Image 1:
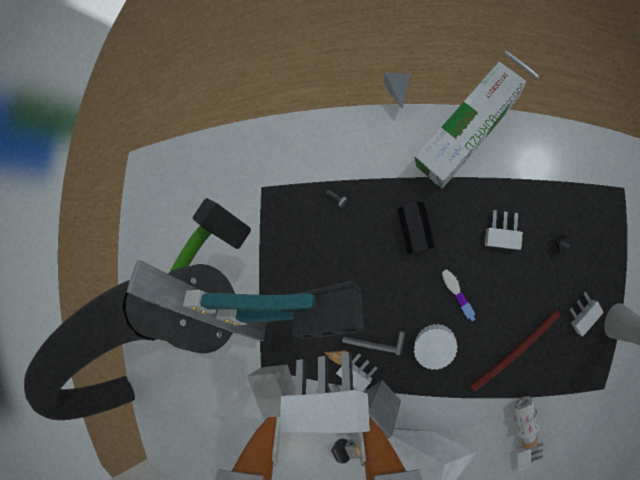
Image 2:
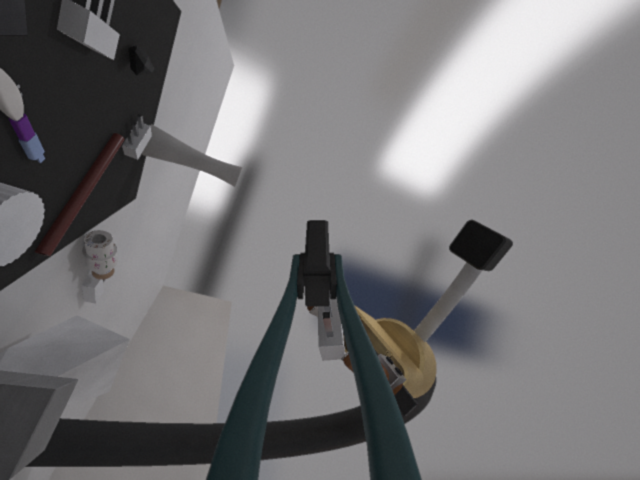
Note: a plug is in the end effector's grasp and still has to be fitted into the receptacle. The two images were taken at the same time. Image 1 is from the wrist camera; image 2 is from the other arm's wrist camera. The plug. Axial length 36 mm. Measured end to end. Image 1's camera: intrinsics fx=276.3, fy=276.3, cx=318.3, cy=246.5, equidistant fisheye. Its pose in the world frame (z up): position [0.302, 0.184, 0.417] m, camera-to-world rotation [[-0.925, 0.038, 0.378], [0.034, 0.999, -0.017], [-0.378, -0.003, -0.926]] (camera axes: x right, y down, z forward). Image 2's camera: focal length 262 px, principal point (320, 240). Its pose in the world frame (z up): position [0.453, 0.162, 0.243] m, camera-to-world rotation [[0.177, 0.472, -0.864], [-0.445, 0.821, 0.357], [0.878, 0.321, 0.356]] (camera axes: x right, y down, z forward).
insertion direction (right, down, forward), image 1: [0.00, -0.86, 0.51]
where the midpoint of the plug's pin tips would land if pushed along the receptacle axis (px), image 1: (323, 332)
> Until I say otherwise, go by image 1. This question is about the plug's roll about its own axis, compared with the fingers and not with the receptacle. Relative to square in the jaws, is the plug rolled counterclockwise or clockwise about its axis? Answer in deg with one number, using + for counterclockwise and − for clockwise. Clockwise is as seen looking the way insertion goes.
30
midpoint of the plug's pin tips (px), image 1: (323, 357)
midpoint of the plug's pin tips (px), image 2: (325, 294)
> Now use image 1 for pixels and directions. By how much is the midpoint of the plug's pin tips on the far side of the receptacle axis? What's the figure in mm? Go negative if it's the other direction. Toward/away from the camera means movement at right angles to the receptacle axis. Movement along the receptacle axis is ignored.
-4
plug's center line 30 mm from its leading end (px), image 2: (331, 324)
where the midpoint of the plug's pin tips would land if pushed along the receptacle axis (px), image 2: (325, 278)
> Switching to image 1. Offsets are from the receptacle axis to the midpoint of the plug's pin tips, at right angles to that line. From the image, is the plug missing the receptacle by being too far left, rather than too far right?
Yes
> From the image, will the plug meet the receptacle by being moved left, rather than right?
No
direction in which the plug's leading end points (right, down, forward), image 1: [0.00, -0.77, 0.63]
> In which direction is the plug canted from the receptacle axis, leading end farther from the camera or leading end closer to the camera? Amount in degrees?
farther, 8 degrees
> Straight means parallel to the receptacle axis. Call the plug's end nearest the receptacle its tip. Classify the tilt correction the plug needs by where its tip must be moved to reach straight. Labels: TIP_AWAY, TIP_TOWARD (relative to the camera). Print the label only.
TIP_TOWARD
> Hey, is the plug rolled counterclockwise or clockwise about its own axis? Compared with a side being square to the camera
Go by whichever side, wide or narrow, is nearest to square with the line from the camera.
counterclockwise
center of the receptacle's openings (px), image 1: (327, 334)
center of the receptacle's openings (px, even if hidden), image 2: (317, 278)
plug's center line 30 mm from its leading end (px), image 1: (323, 420)
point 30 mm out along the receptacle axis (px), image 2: (317, 315)
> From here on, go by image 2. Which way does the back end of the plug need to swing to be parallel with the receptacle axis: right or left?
left
